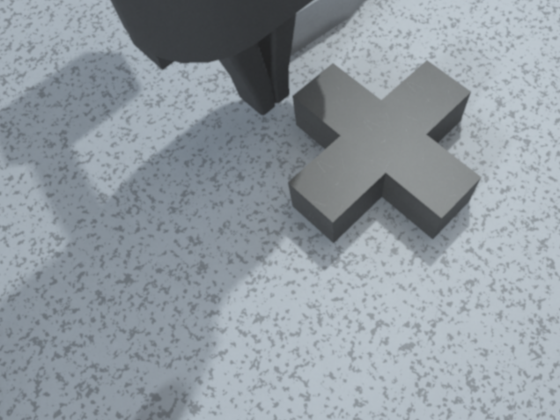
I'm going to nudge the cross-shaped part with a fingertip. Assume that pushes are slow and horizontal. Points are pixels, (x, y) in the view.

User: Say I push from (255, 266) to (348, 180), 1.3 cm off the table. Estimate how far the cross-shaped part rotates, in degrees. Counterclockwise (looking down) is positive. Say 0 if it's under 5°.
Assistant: 0
